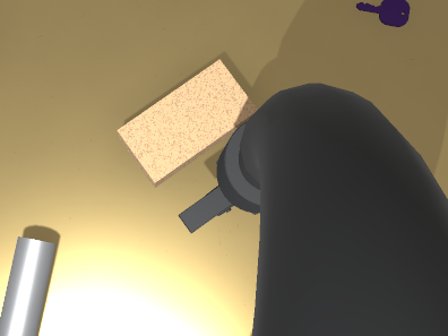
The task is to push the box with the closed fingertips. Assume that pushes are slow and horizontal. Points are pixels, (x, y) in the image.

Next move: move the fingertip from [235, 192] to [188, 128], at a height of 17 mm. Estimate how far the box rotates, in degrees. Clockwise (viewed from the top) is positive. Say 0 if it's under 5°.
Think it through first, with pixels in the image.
In the image, it goes mostly up.
The center of mass is at [186, 124].
The push's line passes through the center of mass.
Pushing up, through the center of mass, slides it with almost no turn.
Answer: 0
